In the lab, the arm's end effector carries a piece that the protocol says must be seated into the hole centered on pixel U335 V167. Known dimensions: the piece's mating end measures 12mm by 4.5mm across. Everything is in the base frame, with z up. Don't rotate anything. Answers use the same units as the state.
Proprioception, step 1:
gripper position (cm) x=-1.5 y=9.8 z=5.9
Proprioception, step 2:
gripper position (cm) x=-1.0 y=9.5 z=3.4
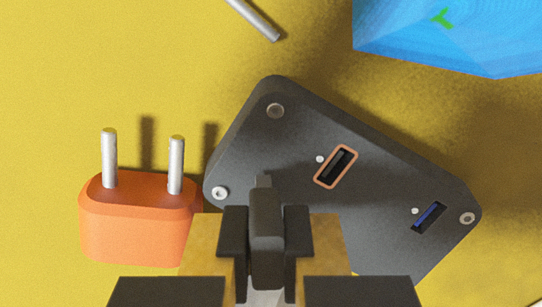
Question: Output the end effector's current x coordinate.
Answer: -1.0
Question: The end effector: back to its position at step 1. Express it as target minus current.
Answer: x=-0.5 y=0.3 z=2.5
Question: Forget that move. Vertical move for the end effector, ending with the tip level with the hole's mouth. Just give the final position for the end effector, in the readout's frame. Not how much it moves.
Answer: x=-1.0 y=9.5 z=3.0
